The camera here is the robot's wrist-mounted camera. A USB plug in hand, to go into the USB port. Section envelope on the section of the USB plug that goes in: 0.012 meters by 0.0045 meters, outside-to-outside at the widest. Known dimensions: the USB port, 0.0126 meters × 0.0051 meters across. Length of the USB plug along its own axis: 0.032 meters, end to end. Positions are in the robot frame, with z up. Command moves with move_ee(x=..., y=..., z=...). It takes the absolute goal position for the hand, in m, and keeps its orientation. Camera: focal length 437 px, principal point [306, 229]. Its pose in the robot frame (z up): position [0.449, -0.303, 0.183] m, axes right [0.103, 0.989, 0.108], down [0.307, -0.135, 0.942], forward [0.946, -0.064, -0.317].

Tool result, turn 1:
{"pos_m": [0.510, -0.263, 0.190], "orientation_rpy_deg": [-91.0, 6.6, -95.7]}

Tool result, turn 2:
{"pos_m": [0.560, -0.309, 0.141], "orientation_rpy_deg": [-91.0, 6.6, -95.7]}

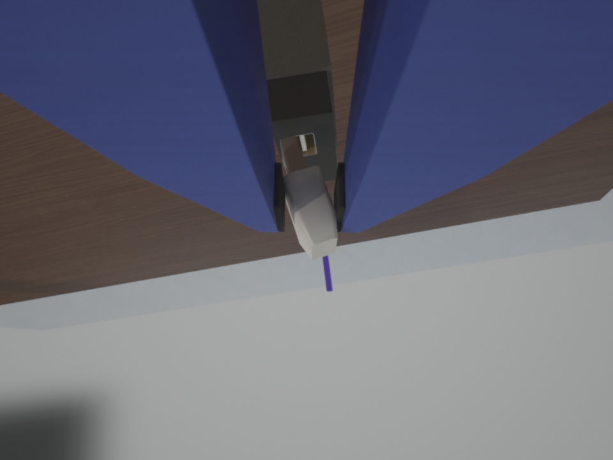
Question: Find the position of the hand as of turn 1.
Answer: [0.510, -0.263, 0.190]
